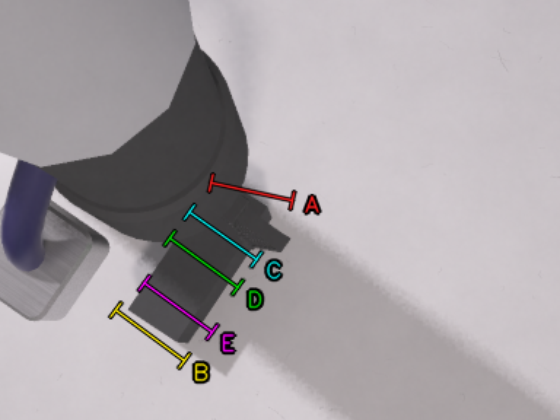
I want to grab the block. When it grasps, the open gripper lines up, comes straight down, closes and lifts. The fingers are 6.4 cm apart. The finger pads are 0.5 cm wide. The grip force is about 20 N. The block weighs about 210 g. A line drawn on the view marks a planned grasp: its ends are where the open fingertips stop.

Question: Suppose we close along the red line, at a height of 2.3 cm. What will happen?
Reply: A finger catches its edge, and pushes it aside.
